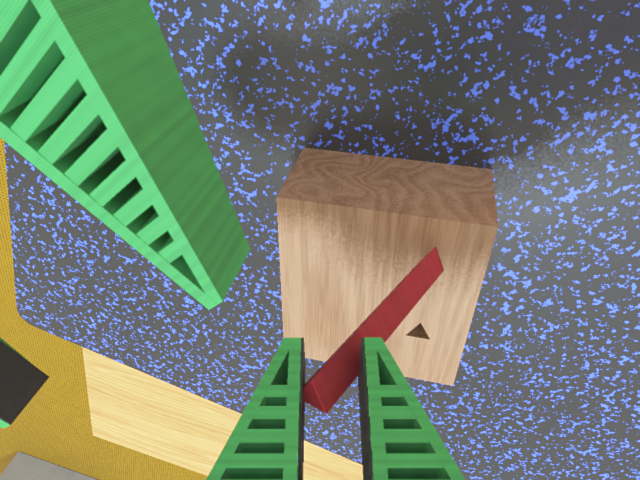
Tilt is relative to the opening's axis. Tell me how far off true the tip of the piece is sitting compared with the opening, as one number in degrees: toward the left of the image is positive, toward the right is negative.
-19.2°

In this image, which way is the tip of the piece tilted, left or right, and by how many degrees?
Right, 19.2 degrees

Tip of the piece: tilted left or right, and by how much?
Right by 19.2°

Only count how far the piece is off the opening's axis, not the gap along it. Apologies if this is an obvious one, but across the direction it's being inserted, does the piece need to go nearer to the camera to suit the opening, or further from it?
further

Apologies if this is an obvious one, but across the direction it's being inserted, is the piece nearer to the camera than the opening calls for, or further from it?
nearer

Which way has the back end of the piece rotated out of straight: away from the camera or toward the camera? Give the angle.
Toward the camera, 11.0°

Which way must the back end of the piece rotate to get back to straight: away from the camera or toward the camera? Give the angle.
Away from the camera, 11.0°

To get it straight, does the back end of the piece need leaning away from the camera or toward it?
Away from the camera

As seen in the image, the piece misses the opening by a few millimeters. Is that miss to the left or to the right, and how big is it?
To the right, 3.2 mm

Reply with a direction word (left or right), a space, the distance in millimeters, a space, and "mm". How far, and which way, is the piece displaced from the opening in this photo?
right 3.2 mm

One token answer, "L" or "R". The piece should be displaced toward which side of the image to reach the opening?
L
